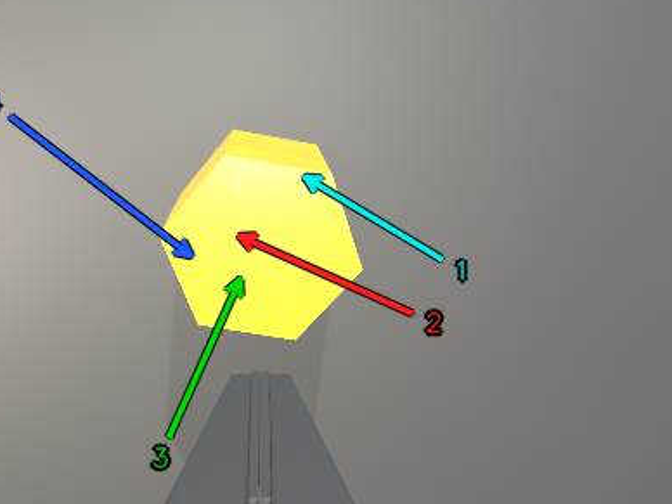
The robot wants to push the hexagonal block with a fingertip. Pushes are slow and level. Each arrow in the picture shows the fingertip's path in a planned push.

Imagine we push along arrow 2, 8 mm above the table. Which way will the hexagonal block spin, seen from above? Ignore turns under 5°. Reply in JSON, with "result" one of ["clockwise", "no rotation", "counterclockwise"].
{"result": "clockwise"}
